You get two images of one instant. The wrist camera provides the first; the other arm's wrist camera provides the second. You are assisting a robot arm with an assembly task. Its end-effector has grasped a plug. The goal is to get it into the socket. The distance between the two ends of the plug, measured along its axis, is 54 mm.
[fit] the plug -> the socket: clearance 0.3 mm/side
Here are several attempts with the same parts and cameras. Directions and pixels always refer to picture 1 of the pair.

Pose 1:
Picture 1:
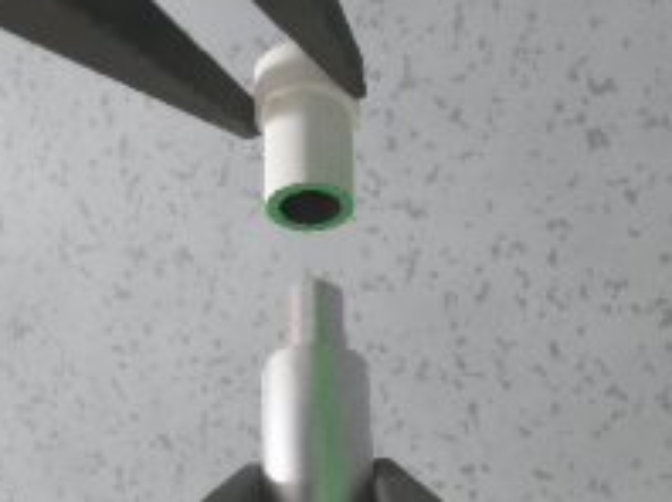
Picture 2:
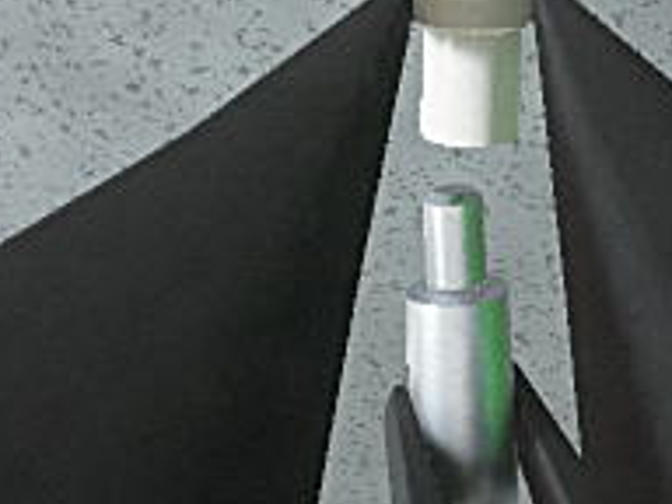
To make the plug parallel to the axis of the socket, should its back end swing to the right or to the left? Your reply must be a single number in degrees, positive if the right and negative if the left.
0

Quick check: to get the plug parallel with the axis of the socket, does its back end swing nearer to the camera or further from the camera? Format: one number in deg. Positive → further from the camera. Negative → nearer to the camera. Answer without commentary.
+8

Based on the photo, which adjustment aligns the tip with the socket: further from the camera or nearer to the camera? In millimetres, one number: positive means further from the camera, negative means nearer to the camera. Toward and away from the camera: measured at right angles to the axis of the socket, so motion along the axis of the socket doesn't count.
-6

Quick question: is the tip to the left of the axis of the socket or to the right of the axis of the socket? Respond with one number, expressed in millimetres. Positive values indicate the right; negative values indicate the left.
0

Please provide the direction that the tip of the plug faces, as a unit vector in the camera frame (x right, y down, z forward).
[-0.04, -0.87, 0.49]

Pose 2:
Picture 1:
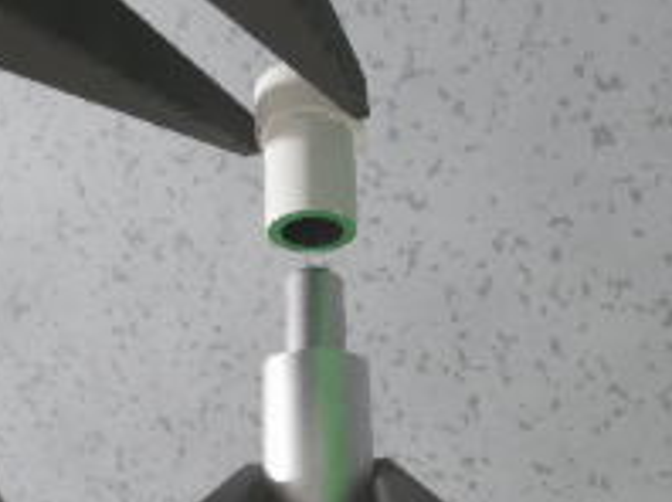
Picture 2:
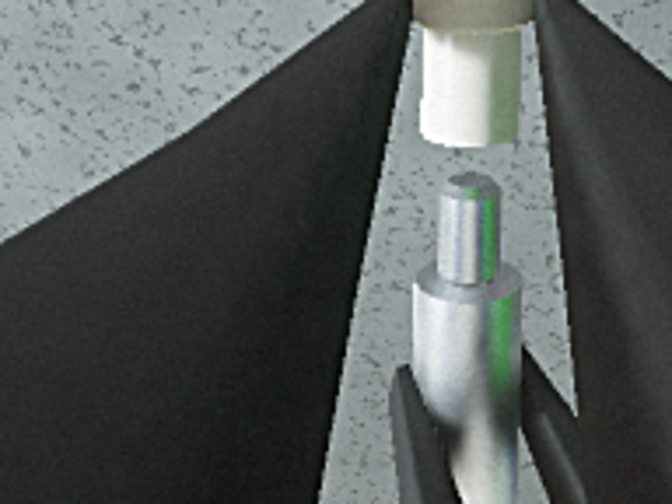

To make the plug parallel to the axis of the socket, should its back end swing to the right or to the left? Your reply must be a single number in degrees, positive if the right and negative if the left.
0

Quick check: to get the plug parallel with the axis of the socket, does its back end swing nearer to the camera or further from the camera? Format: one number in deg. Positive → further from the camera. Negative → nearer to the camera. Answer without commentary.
0

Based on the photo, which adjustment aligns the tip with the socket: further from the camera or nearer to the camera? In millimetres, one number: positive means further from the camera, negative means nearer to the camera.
0

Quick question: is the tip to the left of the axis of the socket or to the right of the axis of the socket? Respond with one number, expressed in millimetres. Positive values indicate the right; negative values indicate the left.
0

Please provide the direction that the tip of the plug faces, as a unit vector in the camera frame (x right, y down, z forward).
[-0.04, -0.95, 0.30]

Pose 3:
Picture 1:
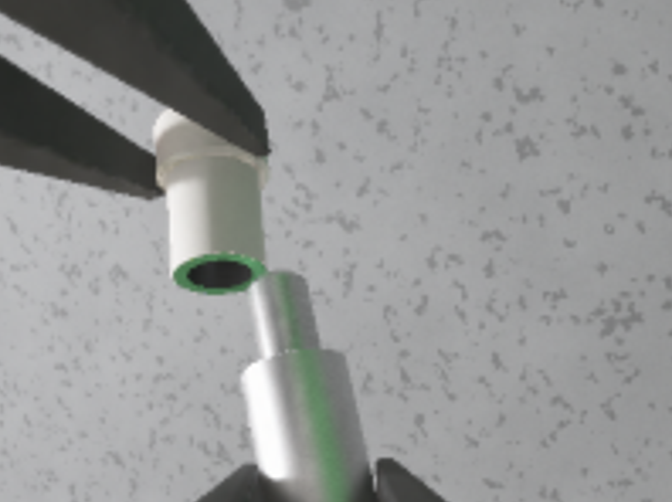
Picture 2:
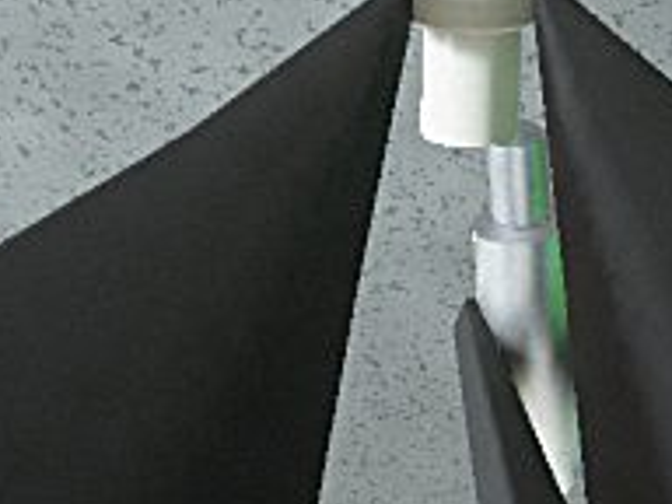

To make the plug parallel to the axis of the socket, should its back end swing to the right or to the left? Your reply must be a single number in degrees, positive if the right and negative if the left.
-6

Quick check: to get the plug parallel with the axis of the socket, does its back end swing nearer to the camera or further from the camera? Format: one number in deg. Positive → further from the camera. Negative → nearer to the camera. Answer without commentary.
+1

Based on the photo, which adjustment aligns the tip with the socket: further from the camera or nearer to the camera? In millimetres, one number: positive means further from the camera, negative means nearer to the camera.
-1

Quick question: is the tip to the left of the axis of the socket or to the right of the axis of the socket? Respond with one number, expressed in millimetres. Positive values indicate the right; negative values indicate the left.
+8

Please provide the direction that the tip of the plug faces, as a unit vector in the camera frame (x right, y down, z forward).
[-0.21, -0.93, 0.30]

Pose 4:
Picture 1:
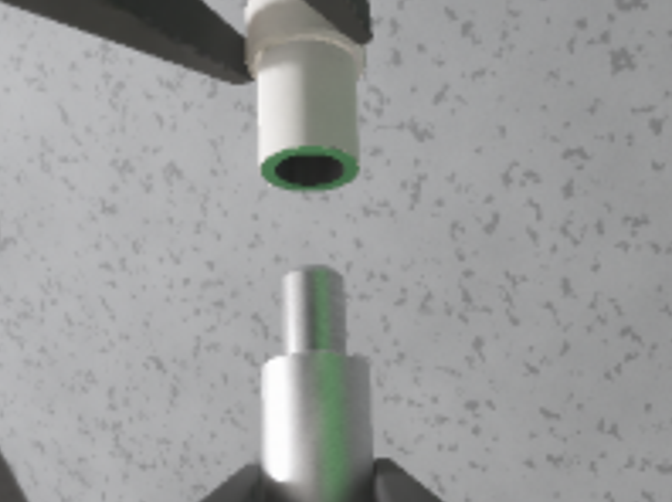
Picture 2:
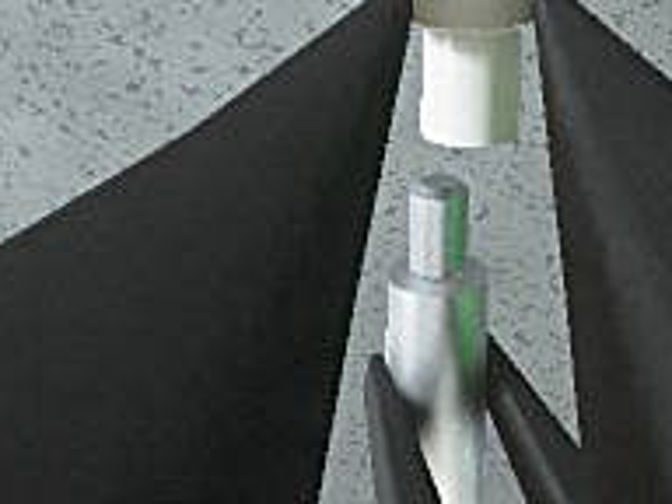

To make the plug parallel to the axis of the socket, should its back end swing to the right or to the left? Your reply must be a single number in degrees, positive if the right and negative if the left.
0

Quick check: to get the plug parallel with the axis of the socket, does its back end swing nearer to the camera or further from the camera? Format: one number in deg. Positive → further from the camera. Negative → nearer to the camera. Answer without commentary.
0

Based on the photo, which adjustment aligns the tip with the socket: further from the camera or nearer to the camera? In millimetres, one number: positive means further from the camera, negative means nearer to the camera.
-10

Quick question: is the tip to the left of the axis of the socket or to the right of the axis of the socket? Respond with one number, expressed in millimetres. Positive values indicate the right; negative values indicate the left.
0

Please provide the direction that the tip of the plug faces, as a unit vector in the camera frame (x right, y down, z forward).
[-0.04, -0.97, 0.23]

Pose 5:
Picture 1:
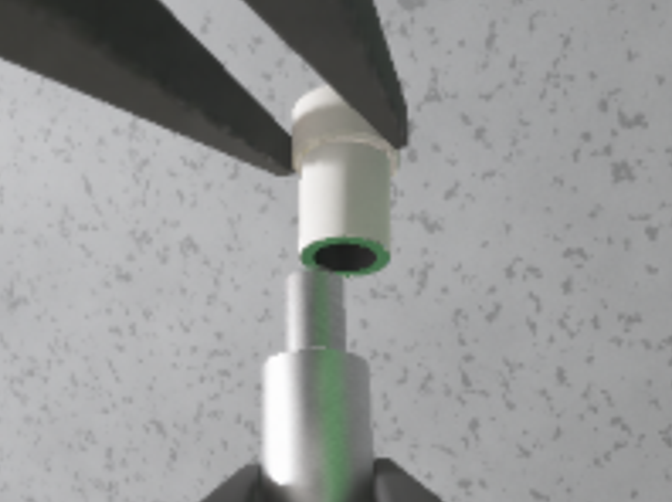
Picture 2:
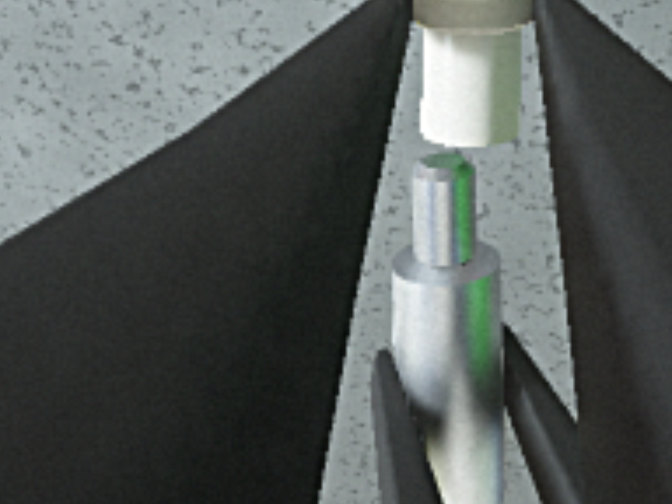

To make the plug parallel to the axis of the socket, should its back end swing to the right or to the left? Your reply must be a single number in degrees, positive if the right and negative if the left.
-3

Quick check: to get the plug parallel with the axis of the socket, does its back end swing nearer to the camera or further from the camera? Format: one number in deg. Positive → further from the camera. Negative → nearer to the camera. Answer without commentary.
0

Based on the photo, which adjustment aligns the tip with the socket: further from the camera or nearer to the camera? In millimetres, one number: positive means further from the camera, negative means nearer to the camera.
+1

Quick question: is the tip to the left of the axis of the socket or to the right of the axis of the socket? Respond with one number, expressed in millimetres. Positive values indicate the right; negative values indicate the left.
-4

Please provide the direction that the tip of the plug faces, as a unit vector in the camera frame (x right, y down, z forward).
[-0.04, -0.95, 0.30]
